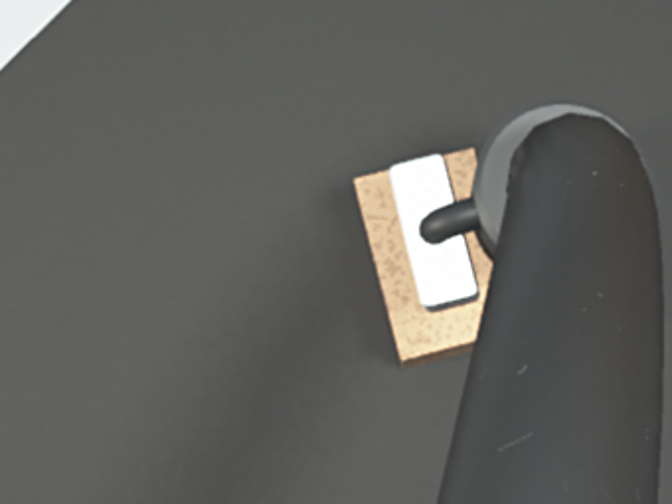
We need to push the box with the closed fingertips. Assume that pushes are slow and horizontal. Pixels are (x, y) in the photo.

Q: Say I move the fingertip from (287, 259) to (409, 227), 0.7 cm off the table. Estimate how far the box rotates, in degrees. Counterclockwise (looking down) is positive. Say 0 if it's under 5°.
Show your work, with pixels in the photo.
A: In the photo, it goes mostly right.
The center of mass is at (436, 264). Projected to the push's height, it's at (435, 272).
The push's line passes above the center of mass.
Pushing right, above the center of mass, turns it clockwise.
Answer: -19
